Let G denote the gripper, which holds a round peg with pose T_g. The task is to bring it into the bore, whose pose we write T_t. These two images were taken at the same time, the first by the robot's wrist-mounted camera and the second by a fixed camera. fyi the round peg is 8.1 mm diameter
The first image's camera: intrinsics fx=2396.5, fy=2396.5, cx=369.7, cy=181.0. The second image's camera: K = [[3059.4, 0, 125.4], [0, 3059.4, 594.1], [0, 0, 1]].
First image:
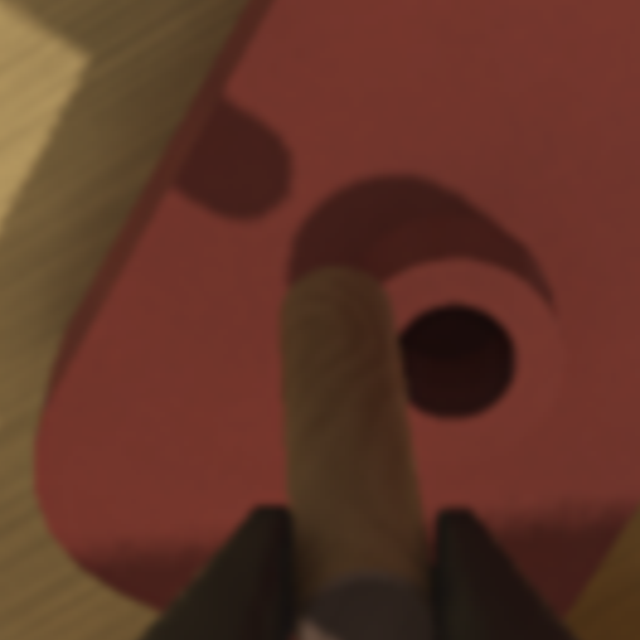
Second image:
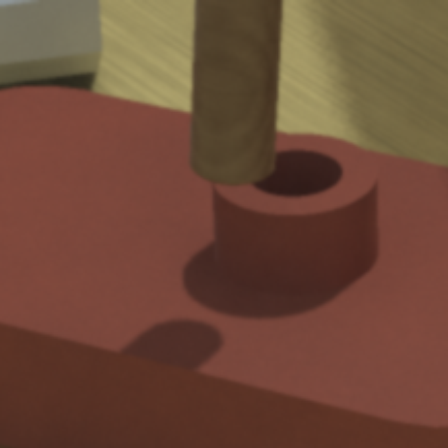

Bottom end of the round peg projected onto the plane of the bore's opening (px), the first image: (334, 284)
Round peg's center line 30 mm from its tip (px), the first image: (359, 549)
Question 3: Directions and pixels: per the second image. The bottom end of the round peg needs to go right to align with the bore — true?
Yes
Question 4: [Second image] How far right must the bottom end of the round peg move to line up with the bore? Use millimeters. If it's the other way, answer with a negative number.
6
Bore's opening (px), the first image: (453, 362)
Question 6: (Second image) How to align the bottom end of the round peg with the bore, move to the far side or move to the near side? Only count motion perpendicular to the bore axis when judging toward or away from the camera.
Far side
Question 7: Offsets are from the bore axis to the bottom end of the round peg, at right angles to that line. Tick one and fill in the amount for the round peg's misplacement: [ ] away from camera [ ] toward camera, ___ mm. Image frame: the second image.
Toward camera, 9 mm
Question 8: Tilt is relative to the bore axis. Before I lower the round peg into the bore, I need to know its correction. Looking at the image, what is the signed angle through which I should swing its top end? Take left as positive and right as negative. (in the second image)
4°
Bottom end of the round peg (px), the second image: (231, 167)
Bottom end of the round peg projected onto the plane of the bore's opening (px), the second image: (233, 221)
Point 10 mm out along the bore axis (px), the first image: (462, 421)
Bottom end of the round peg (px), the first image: (336, 316)
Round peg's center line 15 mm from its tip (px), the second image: (238, 20)
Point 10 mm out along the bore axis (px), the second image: (292, 81)
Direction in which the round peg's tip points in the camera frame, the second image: [-0.02, 0.82, 0.57]
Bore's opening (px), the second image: (294, 173)
